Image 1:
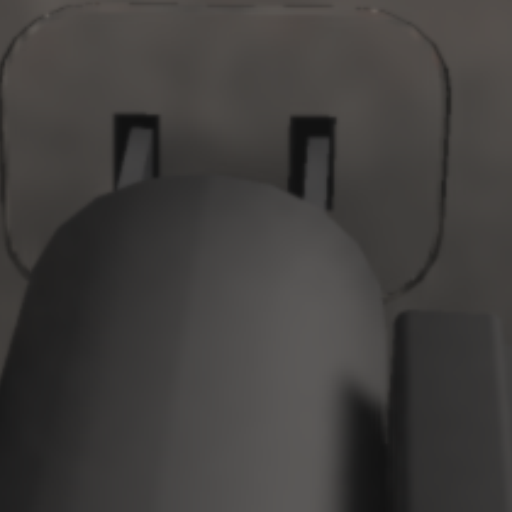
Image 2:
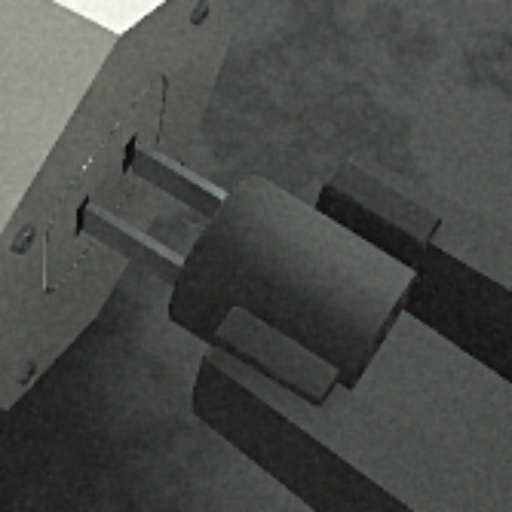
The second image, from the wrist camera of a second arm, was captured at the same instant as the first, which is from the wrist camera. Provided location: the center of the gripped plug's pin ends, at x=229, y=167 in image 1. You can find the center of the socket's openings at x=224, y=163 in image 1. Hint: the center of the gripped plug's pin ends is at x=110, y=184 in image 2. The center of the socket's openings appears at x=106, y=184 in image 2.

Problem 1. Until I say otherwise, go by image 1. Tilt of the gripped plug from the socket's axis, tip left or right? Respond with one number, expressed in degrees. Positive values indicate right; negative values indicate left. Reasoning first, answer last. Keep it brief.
Tip at x=229, y=167
20 mm back along its center line: x=201, y=366
If it were straight, that would be at x=214, y=366
The difference has a component of 13.2 px left
At about 16.28 px/mm, that's 13.2 / 16.28 = 0.8 mm
Its rear end leans asin(0.8 / 20) = 2° that way, so its tip points right
=> 2
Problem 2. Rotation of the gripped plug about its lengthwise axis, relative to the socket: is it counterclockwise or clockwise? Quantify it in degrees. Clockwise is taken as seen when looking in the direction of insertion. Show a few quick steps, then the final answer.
Across its tip, its midline runs from x=132, y=161 to x=327, y=172
Matched to the socket, that would run from x=132, y=163 to x=327, y=170
So it's rolled about 1° clockwise
=> 1 deg clockwise
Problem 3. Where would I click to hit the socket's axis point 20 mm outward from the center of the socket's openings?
x=208, y=360
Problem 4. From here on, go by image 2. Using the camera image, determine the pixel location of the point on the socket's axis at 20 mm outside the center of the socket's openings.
x=225, y=252
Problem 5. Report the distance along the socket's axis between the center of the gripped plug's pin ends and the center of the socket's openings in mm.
0.4 mm
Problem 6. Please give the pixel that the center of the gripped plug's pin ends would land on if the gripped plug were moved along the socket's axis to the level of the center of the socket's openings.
x=107, y=182
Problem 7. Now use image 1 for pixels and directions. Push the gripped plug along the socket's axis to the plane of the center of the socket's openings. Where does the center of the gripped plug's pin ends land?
x=230, y=163
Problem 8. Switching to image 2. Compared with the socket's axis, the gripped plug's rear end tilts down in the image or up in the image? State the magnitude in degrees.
2 deg down
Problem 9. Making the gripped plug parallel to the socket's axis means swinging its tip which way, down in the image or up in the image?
down
